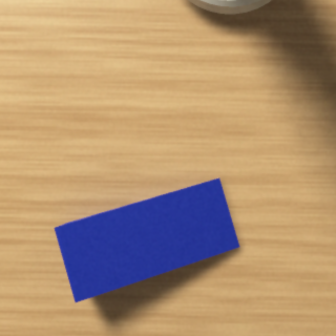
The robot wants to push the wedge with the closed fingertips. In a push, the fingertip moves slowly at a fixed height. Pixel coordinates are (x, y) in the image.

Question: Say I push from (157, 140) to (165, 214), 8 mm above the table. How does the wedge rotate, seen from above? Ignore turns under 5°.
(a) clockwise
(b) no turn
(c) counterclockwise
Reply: a

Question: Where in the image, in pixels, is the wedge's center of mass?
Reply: (130, 242)

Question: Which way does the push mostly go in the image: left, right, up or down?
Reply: down
